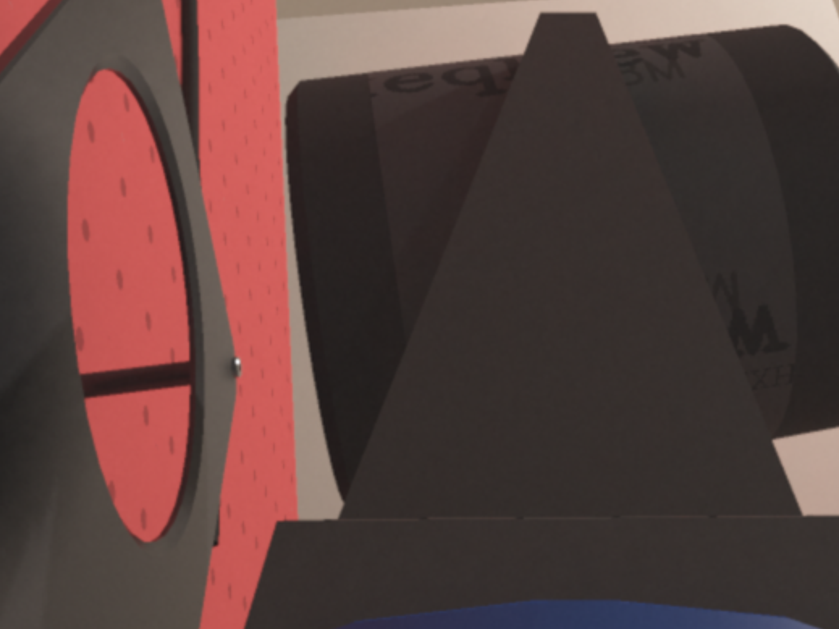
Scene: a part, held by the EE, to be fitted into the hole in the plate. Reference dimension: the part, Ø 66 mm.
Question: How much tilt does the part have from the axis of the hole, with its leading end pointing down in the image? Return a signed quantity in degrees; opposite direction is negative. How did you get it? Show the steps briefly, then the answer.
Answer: Leading end at x=320, y=298
50 mm back along its center line: x=637, y=249
If it were straight, that would be at x=640, y=261
The difference has a component of 11.5 px up in the image
At about 6.26 px/mm, that's 11.5 / 6.26 = 1.8 mm
Its rear end leans asin(1.8 / 50) = 2° that way, so its leading end points down in the image
=> 2
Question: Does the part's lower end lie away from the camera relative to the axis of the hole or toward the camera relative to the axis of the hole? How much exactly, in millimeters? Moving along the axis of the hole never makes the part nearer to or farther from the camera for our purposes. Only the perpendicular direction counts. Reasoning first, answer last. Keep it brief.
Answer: Leading end at x=320, y=298, hole at x=150, y=300
Gap along the axis ≈ 23.4 mm
Pushed straight in, it lands at x=160, y=316
Its miss has a component of 8.0 px away from the camera
Scale that way ≈ 1.68 px/mm
Offset = 8.0 / 1.68 = 4.8 mm
=> Away, 4.8 mm
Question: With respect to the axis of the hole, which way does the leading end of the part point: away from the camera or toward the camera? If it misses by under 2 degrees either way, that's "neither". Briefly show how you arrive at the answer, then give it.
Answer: If it were straight, the part would be seen about 85° from end-on
It's seen about 86° from end-on
Its rear end leans 86 - 85 = 1° away from the camera, so its leading end points toward the camera
=> neither
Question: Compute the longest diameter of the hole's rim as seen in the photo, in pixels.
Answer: 473 px
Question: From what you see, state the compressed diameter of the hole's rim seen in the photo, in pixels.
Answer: 121 px
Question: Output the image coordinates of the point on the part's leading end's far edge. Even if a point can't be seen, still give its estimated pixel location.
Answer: x=333, y=295
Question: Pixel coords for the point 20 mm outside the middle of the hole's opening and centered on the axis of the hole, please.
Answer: x=292, y=284
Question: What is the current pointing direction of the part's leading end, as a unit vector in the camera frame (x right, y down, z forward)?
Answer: [-0.98, 0.14, -0.17]
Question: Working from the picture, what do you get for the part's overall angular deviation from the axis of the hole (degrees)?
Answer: 2 degrees
